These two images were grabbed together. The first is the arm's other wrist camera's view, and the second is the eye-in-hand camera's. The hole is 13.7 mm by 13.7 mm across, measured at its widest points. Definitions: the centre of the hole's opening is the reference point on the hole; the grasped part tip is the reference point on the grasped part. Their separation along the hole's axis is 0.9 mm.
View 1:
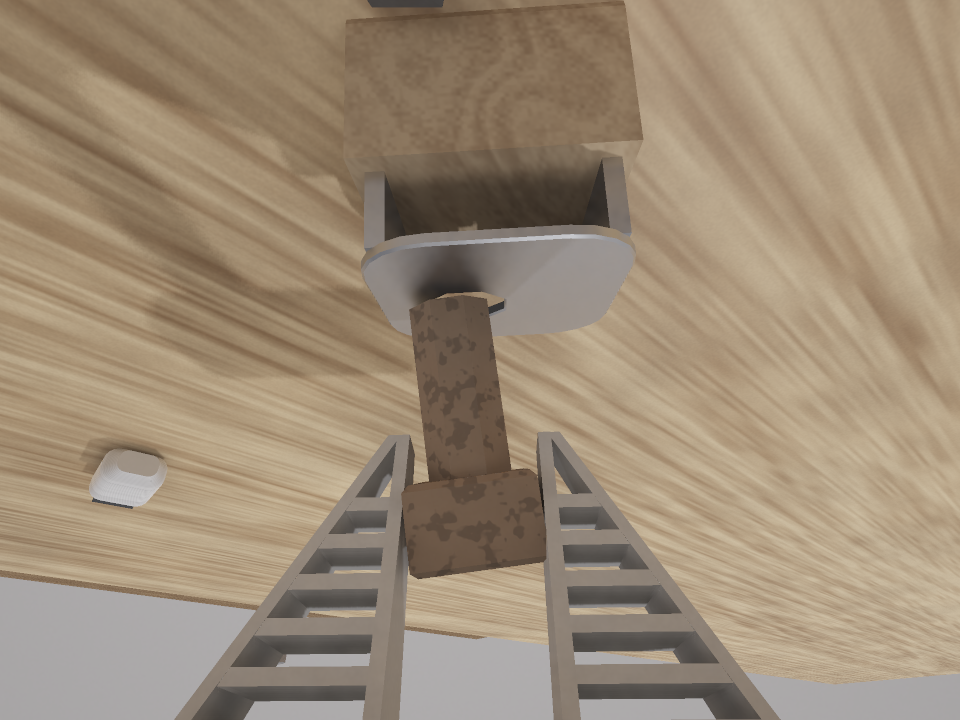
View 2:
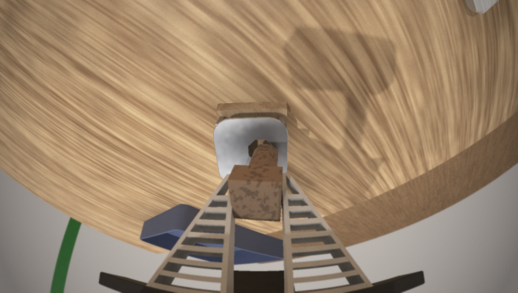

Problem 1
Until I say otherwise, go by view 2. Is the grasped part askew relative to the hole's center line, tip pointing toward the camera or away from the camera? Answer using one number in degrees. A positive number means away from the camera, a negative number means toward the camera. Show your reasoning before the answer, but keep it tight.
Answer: Tip at (266, 154)
30 mm back along its center line: (259, 185)
If it were straight, that would be at (265, 188)
The difference has a component of 3.0 px toward the camera
At about 1.71 px/mm, that's 3.0 / 1.71 = 1.8 mm
Its back end leans asin(1.8 / 30) = 3° that way, so its tip points away from the camera
=> 3
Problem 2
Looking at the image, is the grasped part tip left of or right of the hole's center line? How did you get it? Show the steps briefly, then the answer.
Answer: Tip at (266, 154), hole at (260, 150)
Gap along the axis ≈ 0.9 mm
Pushed straight in, it lands at (266, 154)
Its miss has a component of 5.5 px right
Scale that way ≈ 1.75 px/mm
Offset = 5.5 / 1.75 = 3.1 mm
=> right
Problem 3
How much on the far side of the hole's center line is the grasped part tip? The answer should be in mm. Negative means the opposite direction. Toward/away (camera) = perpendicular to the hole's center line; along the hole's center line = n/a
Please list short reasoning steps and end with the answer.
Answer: View 2: tip at (266, 154), hole at (260, 150)
View 1: tip at (449, 308), hole at (466, 307)
Let g be the gap along the axis, d the offset away from view 2's camera, and s the offset to the right in view 2
s ≈ 3.1 mm
In view 2 it looks 2.2 mm out along the axis: 0.49 g + 0.87 d - 0.02 s = 2.2
In view 1 it looks 0.1 mm out along the axis: 0.94 g - 0.34 d - 0.01 s = 0.1
Solving: g = 0.9 mm, d = 2.1 mm
=> 2.1
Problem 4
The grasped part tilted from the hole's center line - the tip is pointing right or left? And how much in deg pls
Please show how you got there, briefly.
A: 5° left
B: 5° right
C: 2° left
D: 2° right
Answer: Tip at (266, 154)
30 mm back along its center line: (259, 185)
If it were straight, that would be at (265, 188)
The difference has a component of 6.2 px left
At about 2.24 px/mm, that's 6.2 / 2.24 = 2.8 mm
Its back end leans asin(2.8 / 30) = 5° that way, so its tip points right
=> B
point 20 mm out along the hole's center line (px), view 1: (471, 416)
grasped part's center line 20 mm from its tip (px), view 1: (463, 420)
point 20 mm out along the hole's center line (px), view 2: (259, 170)
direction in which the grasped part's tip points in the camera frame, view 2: [0.13, -0.41, 0.90]
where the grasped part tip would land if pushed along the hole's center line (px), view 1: (449, 303)
